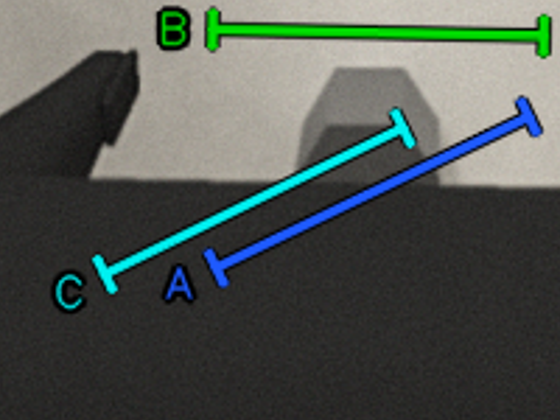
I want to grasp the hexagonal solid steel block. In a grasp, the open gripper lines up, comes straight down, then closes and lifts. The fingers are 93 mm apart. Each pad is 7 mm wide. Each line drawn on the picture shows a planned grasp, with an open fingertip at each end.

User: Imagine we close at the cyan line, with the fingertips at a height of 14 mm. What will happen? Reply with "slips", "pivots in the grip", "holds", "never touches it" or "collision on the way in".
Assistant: collision on the way in
